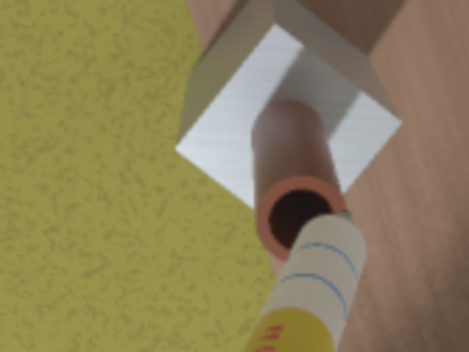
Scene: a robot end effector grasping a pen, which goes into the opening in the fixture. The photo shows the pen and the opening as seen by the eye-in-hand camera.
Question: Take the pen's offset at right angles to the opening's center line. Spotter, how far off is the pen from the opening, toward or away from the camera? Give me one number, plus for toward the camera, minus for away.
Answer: +2 mm
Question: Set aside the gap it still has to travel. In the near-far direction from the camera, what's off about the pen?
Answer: It's too near the camera.
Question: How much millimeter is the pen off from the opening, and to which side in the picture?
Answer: 6 mm to the right
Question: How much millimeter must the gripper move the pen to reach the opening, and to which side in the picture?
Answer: 6 mm to the left
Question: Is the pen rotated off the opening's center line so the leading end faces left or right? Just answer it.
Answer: right
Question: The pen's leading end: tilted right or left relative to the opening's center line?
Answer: right
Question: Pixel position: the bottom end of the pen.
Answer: (346, 212)
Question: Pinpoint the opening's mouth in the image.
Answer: (301, 220)
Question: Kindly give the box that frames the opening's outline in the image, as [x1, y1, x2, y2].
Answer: [268, 188, 334, 252]
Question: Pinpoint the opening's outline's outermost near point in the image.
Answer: (294, 189)
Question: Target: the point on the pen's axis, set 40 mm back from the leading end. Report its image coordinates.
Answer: (292, 347)
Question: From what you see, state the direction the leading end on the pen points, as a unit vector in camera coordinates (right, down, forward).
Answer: [0.21, -0.14, 0.97]
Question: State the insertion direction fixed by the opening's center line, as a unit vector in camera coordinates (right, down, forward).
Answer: [0.00, -0.15, 0.99]
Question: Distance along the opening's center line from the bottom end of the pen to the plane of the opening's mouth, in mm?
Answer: 6 mm
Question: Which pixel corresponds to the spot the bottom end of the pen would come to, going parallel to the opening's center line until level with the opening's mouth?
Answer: (342, 197)
